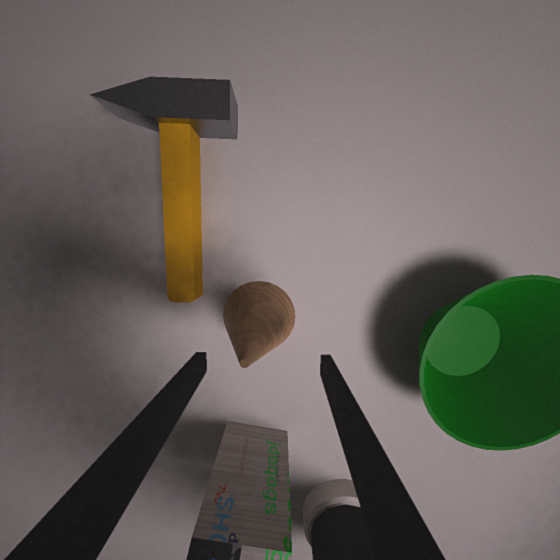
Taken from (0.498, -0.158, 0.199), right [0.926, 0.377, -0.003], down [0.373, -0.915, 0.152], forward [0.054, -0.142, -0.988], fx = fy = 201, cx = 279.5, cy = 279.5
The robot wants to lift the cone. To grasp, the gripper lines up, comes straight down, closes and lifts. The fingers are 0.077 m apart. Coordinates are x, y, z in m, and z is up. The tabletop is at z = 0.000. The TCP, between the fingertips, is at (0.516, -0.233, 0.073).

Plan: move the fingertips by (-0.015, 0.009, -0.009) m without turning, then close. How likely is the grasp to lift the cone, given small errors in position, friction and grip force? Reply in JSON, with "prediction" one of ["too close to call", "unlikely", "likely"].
{"prediction": "too close to call"}

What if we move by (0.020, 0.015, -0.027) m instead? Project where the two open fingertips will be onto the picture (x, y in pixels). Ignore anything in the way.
(248, 335) and (344, 337)

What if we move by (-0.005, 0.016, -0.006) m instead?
(210, 334) and (321, 336)
